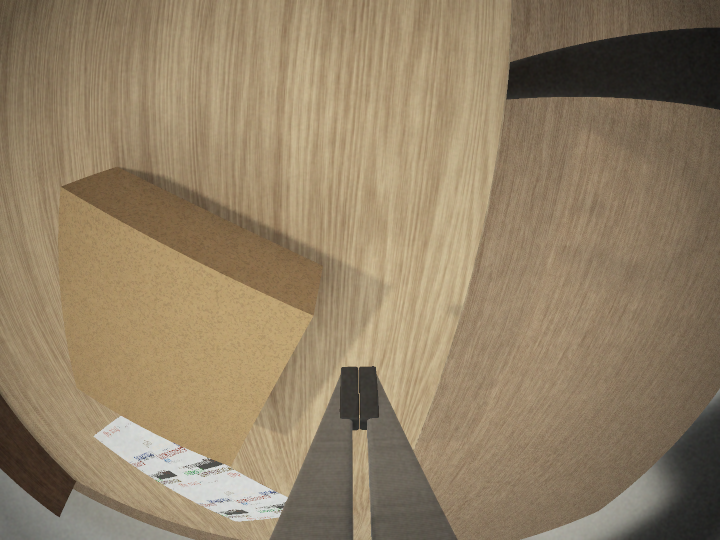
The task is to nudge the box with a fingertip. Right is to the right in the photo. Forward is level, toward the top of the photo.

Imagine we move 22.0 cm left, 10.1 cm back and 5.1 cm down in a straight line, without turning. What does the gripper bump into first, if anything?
The box
